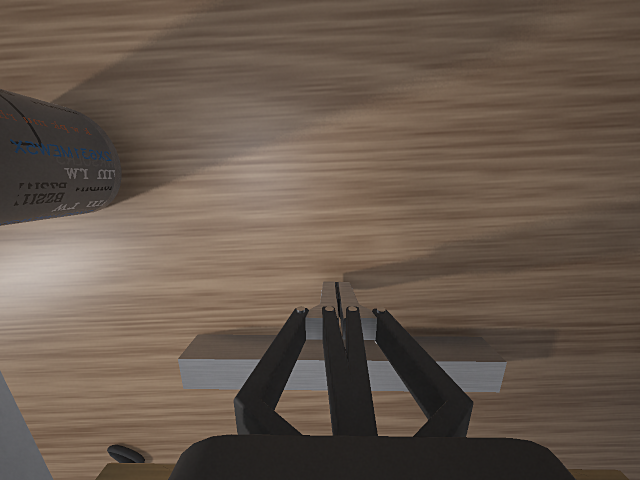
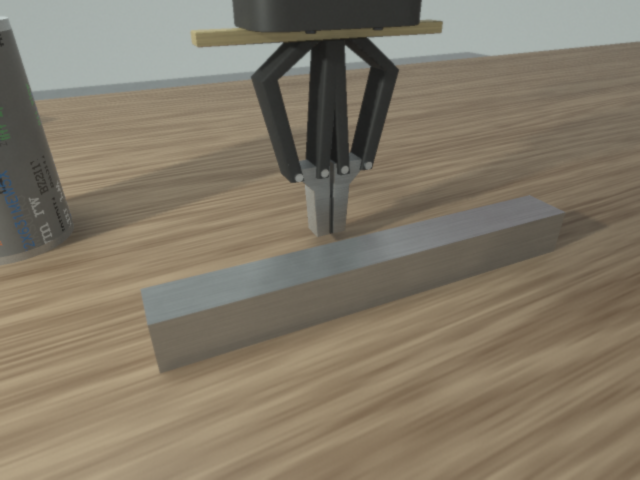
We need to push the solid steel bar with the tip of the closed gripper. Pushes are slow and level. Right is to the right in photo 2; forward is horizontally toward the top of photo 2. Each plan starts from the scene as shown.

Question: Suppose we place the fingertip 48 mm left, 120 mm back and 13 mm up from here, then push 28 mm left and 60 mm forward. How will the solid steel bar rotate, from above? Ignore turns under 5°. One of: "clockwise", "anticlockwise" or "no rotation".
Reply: clockwise

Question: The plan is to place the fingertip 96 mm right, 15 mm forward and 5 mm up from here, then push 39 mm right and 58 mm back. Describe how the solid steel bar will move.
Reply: It slides, and turns clockwise by about 25° (seen from above).

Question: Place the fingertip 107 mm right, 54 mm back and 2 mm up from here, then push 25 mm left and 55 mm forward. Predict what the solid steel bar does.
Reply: It slides, and turns counterclockwise by about 20° (seen from above).

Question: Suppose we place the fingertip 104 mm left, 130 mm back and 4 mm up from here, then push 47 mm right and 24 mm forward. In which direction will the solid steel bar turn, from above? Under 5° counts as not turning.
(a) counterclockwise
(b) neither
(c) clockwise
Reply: b

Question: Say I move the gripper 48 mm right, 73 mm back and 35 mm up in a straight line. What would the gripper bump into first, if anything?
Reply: The solid steel bar

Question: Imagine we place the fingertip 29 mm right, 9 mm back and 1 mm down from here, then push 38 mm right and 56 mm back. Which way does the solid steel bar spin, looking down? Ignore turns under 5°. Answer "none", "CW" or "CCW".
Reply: CW

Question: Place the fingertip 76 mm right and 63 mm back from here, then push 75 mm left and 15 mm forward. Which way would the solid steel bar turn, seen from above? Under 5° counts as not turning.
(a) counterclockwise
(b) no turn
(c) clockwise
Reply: b

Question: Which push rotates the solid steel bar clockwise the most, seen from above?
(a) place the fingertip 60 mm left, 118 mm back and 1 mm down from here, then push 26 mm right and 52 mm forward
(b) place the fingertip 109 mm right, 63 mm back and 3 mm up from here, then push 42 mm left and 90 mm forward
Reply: (a)

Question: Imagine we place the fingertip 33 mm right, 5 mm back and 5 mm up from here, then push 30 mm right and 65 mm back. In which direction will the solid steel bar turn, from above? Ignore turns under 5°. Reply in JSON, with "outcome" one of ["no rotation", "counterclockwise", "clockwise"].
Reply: {"outcome": "clockwise"}
